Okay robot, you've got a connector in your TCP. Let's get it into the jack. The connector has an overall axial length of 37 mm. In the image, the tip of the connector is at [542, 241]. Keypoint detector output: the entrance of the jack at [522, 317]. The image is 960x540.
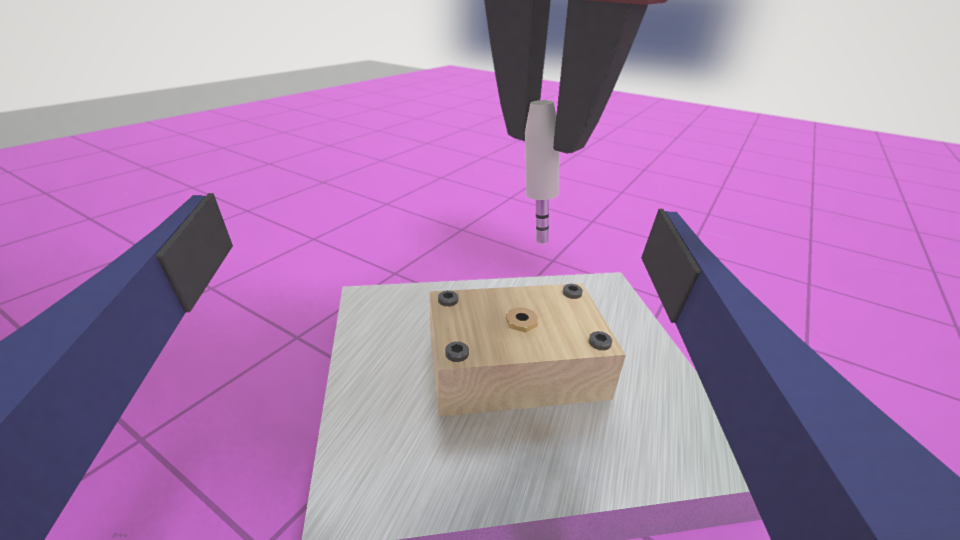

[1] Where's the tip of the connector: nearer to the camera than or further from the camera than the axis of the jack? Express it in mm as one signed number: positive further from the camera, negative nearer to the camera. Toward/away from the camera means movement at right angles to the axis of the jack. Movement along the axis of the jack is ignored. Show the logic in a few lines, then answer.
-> Tip at [542, 241], jack at [522, 317]
Gap along the axis ≈ 23.8 mm
Pushed straight in, it lands at [533, 310]
Its miss has a component of 8.0 px further from the camera
Scale that way ≈ 2.02 px/mm
Offset = 8.0 / 2.02 = 4.0 mm
Answer: 4.0
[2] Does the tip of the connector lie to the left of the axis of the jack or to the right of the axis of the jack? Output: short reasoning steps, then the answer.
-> Tip at [542, 241], jack at [522, 317]
Gap along the axis ≈ 23.8 mm
Pushed straight in, it lands at [533, 310]
Its miss has a component of 10.2 px to the right
Scale that way ≈ 3.34 px/mm
Offset = 10.2 / 3.34 = 3.1 mm
Answer: Right
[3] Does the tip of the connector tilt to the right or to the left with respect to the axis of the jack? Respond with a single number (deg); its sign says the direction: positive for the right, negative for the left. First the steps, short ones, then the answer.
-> Tip at [542, 241]
30 mm back along its center line: [542, 132]
If it were straight, that would be at [556, 133]
The difference has a component of 14.8 px to the left
At about 4.15 px/mm, that's 14.8 / 4.15 = 3.6 mm
Its rear end leans asin(3.6 / 30) = 7° that way, so its tip points to the right
Answer: 7
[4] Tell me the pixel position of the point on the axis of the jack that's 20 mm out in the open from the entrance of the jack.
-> [528, 259]
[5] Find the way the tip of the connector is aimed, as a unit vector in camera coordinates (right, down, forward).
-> [0.07, 0.86, 0.50]
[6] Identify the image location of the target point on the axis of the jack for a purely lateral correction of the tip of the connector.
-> [530, 247]
